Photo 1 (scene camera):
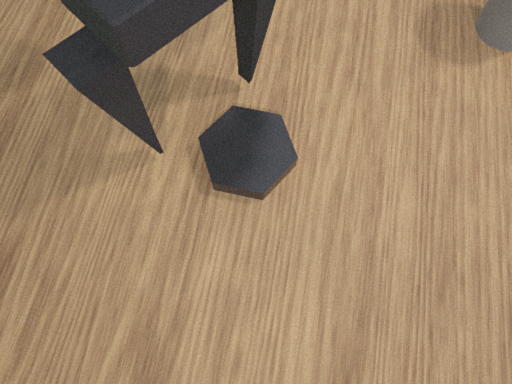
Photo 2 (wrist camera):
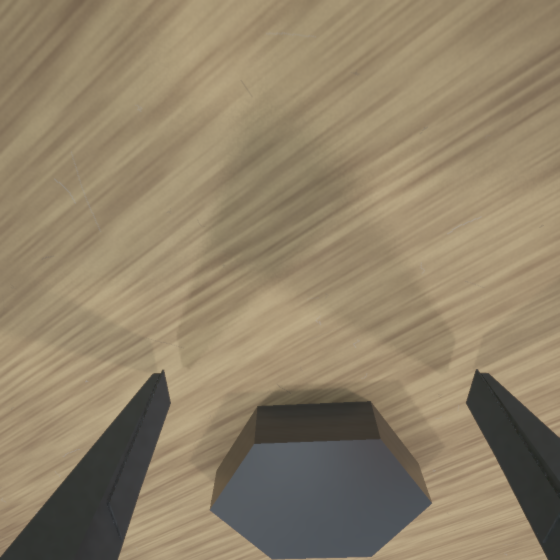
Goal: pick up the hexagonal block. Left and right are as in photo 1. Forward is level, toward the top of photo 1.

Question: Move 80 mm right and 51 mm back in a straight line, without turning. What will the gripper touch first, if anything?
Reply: The hexagonal block
